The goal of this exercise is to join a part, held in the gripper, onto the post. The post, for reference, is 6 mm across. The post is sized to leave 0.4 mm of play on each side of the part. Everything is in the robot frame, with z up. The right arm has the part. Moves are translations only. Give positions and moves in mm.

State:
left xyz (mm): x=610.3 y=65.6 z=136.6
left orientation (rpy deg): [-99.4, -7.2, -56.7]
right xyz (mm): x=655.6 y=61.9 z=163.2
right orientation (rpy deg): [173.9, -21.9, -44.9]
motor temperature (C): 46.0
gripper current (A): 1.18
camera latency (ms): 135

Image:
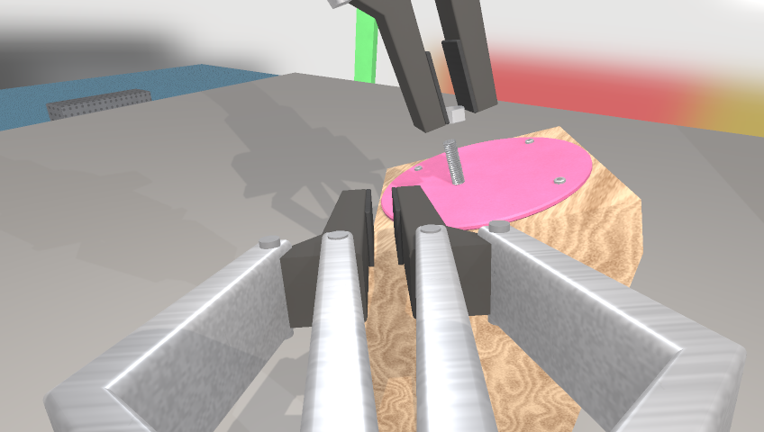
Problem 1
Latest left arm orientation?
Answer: [-99.4, -7.2, -56.7]
